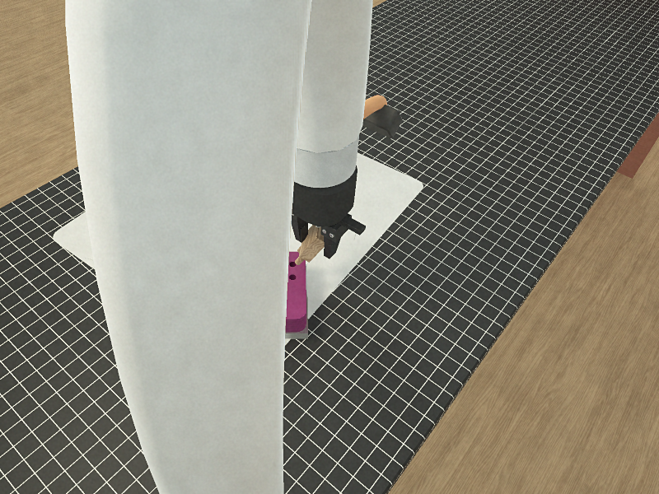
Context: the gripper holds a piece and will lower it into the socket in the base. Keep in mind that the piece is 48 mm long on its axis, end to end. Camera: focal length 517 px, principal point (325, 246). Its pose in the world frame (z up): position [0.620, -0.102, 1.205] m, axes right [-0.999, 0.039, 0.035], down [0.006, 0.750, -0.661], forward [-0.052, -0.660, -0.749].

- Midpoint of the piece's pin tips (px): (298, 257)
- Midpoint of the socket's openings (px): (292, 270)
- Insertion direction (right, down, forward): [-0.04, 0.66, 0.75]
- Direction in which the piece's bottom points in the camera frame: [-0.55, 0.58, 0.60]
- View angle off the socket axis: 39°
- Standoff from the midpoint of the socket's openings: 11.3 mm
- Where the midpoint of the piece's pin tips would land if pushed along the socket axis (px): (298, 264)
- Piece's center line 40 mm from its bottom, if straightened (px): (298, 231)

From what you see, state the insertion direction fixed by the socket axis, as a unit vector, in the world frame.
[0.00, 0.00, -1.00]

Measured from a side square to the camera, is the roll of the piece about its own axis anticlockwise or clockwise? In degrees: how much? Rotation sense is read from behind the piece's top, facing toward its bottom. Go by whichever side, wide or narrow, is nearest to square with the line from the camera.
Anticlockwise, 20°

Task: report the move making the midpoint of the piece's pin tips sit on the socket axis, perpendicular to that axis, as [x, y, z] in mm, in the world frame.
[6.2, 8.5, 0.0]

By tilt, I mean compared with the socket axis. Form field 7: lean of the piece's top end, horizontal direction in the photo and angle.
Right, 31°

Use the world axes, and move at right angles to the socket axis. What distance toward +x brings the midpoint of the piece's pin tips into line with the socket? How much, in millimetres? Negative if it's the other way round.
6.2

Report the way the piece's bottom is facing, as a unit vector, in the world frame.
[0.52, 0.02, -0.85]

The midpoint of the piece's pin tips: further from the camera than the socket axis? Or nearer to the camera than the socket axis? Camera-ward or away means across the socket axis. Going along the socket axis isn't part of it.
Further

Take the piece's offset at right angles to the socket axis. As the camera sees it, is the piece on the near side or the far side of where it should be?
the far side

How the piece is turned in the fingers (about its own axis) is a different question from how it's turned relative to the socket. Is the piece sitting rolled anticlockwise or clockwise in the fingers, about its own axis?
Anticlockwise

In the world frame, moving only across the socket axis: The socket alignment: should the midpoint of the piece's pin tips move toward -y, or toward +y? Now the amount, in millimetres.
+y, 8.5 mm

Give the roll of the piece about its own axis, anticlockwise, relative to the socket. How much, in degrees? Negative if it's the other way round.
-10
